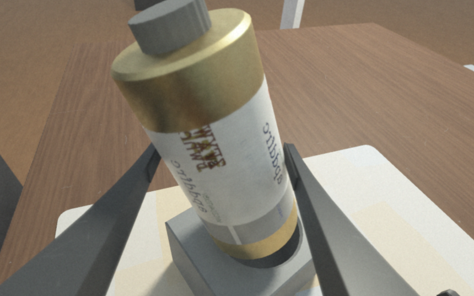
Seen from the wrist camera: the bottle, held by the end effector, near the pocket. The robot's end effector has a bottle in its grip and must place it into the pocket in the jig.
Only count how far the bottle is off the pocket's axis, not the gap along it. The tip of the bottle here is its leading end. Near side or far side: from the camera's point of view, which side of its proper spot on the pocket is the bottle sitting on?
Near side

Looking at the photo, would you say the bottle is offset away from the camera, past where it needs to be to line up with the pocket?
No

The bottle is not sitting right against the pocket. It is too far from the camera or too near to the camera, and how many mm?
Too near to the camera, by 5.1 mm.

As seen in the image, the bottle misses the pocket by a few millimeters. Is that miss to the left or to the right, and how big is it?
To the left, 4.6 mm

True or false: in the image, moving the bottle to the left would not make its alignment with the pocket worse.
False

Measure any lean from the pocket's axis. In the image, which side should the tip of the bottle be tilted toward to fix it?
Left

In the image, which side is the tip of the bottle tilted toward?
Right

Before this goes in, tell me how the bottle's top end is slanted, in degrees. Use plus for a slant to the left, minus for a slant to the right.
+19°
